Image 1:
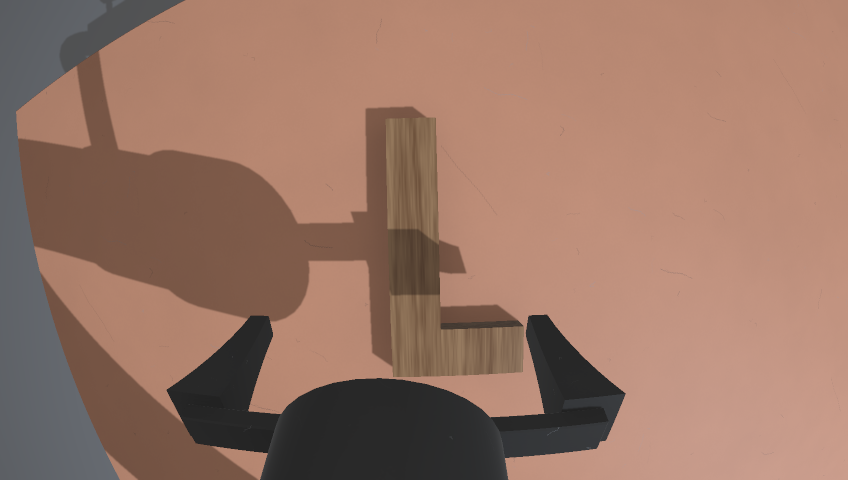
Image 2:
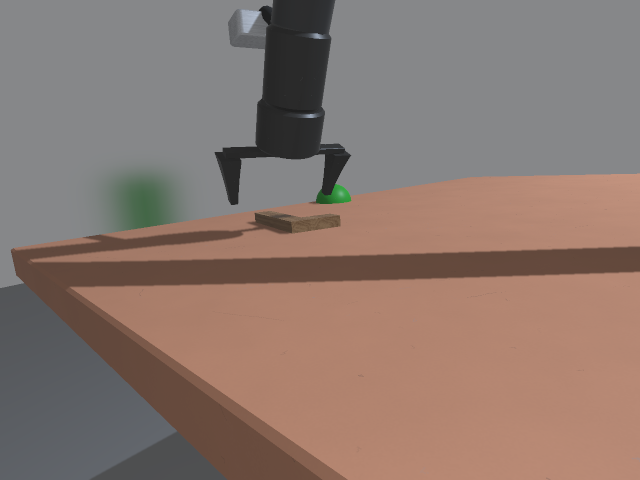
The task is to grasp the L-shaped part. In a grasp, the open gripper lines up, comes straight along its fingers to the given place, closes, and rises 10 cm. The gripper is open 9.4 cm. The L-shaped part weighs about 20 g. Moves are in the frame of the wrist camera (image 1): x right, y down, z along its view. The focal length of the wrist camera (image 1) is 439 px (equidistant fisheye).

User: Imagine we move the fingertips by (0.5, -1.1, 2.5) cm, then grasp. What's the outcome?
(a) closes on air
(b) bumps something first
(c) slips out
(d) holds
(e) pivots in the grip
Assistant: d

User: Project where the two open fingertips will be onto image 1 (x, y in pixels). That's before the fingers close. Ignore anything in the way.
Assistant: (301, 289) and (526, 287)

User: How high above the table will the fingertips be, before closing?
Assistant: 0.7 cm
